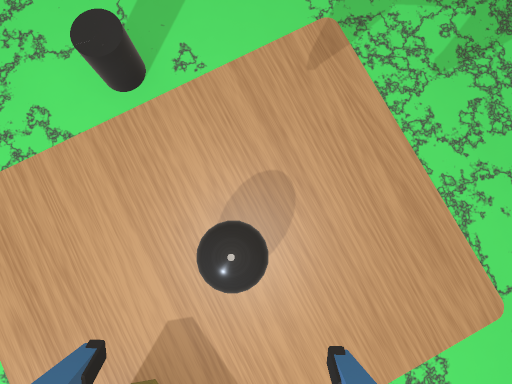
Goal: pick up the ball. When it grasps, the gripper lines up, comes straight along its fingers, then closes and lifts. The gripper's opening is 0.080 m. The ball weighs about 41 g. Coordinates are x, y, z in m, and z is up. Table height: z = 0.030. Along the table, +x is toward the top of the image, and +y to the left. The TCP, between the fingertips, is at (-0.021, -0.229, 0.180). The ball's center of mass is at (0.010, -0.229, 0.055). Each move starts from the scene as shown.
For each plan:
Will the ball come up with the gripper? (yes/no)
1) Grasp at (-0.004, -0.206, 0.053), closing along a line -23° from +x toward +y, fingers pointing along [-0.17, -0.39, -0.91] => no
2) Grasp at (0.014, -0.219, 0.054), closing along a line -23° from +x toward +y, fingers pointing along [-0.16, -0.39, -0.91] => yes
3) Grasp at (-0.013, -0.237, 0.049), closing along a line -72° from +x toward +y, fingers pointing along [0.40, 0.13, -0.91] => no
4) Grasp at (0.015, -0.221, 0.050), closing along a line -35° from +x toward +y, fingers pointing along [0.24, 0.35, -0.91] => yes
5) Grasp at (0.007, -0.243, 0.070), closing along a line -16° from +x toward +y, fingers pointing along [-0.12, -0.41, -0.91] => no
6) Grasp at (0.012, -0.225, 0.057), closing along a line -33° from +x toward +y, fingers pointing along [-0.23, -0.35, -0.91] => yes
